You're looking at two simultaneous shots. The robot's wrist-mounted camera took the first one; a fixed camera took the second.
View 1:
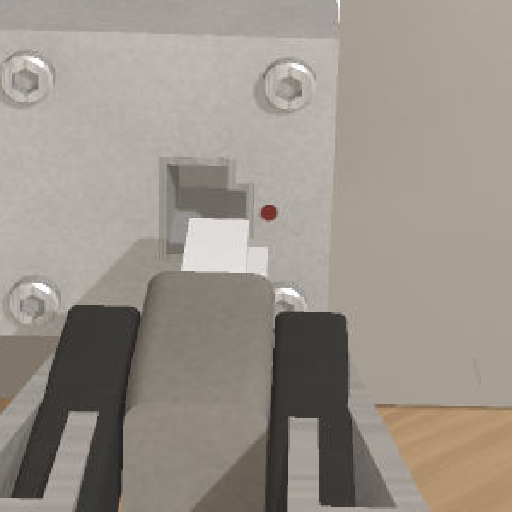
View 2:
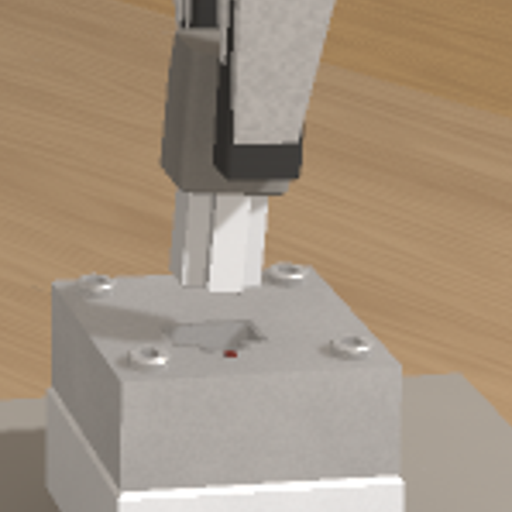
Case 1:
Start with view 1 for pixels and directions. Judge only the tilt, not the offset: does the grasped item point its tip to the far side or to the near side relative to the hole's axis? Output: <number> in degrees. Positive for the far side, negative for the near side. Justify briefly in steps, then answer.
Tip at (218, 265)
30 mm back along its center line: (198, 440)
If it were straight, that would be at (194, 463)
The difference has a component of 22.5 px to the near side
At about 9.17 px/mm, that's 22.5 / 9.17 = 2.5 mm
Its back end leans asin(2.5 / 30) = 5° that way, so its tip points to the far side
=> 5
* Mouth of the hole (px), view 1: (197, 210)
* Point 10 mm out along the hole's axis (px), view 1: (189, 259)
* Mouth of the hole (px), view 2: (213, 333)
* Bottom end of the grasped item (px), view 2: (214, 279)
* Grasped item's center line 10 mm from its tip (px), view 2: (220, 213)
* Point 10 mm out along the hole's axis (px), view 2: (214, 268)
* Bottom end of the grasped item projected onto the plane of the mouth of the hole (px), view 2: (213, 341)
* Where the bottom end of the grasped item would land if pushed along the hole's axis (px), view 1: (223, 217)
